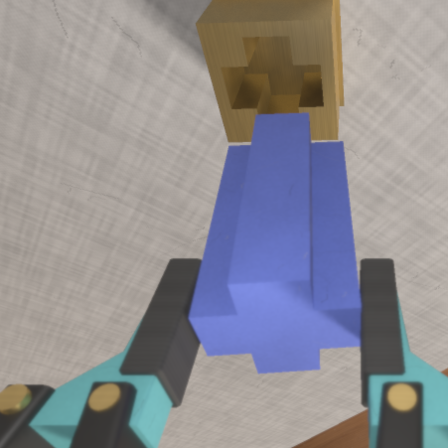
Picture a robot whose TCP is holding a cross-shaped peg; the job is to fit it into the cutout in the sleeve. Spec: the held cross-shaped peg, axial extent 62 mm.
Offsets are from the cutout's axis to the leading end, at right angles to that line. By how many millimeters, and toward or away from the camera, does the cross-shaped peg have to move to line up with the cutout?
3.9 mm toward the camera.

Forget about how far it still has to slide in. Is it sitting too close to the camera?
No

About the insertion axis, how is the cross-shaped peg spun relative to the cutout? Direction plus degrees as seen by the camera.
CW 2°

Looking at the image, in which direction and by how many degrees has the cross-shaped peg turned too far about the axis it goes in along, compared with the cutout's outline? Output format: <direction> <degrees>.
clockwise 2

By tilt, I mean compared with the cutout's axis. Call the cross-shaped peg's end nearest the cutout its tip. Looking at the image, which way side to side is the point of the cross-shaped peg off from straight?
Left

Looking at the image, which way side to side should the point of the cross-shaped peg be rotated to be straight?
Right

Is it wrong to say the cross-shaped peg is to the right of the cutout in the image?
No

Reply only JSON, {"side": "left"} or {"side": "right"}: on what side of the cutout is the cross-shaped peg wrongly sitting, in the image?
{"side": "right"}
